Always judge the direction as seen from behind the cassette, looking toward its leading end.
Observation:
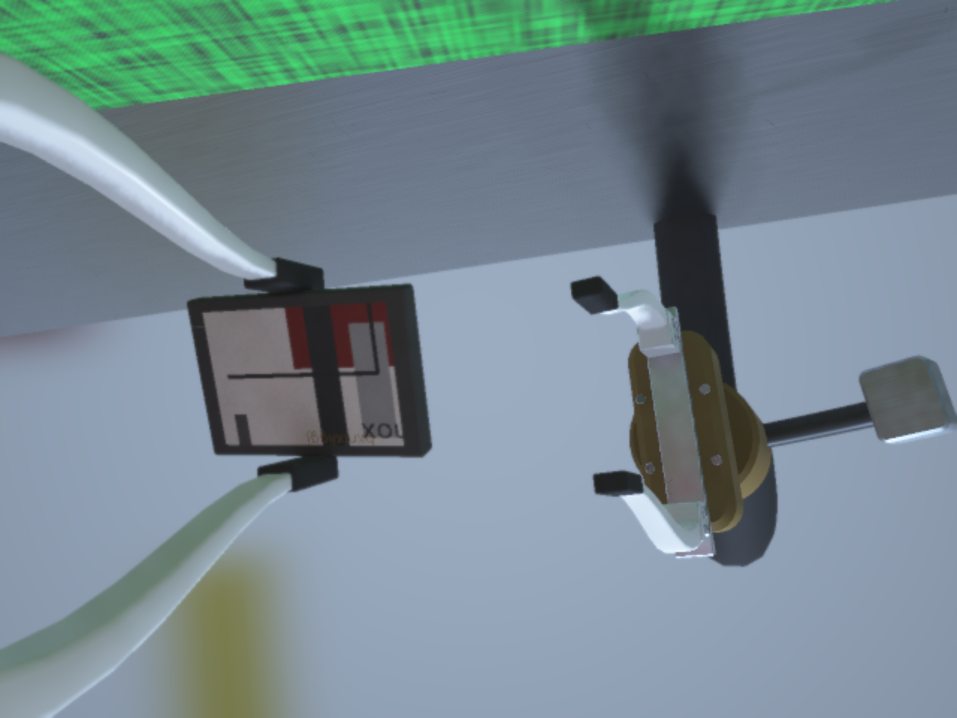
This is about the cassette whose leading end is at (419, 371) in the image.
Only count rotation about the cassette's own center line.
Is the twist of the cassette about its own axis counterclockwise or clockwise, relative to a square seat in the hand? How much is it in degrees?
13.8 deg clockwise

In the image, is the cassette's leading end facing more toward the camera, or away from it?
toward
